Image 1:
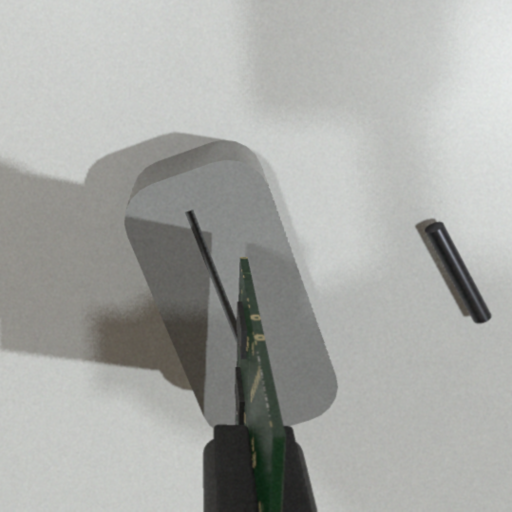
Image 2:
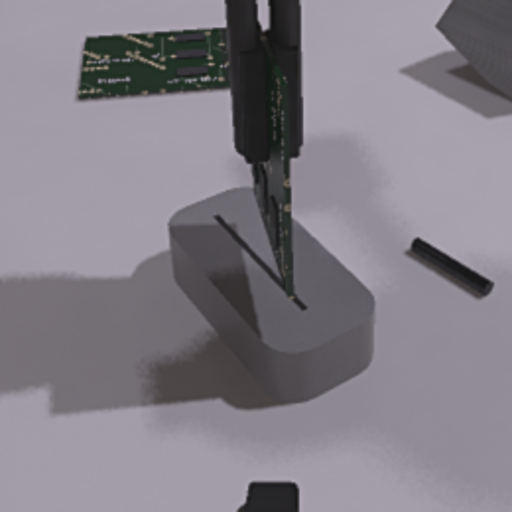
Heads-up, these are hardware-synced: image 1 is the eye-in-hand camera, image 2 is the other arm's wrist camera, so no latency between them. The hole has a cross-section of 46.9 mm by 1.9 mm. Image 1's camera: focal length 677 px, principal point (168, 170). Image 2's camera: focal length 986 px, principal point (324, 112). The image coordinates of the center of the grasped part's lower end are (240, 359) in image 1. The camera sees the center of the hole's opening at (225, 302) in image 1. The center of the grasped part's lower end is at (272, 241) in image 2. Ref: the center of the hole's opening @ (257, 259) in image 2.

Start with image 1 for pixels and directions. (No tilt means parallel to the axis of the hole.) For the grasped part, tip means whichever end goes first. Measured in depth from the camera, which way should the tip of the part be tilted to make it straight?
Toward the camera
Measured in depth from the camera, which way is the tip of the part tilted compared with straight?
Away from the camera
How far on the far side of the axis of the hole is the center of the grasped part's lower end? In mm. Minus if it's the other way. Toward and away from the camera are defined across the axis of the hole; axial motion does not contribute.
7.6
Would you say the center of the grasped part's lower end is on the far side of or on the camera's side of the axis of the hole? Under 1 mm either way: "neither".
Far side
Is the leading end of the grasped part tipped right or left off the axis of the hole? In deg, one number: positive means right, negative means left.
-1
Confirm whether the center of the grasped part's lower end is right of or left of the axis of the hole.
Right
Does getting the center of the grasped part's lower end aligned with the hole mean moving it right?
No
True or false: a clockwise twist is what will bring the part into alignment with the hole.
False
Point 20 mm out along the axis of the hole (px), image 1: (229, 350)
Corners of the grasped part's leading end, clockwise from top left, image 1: (239, 258), (247, 258), (241, 453), (234, 453)
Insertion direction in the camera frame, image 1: [0.04, -0.28, 0.96]
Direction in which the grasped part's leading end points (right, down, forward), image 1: [0.04, -0.24, 0.97]
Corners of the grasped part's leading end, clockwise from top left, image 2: (253, 193), (259, 192), (293, 298), (287, 299)
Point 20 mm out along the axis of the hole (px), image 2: (254, 201)
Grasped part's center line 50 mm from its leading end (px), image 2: (265, 73)
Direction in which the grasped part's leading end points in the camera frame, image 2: [0.01, 0.86, 0.51]
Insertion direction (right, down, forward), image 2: [0.00, 0.84, 0.54]
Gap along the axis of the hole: 11.7 mm
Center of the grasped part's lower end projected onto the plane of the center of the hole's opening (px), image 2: (273, 275)
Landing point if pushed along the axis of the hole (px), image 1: (237, 331)
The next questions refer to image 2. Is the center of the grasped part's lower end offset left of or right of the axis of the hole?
Right
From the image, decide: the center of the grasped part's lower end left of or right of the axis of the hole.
Right
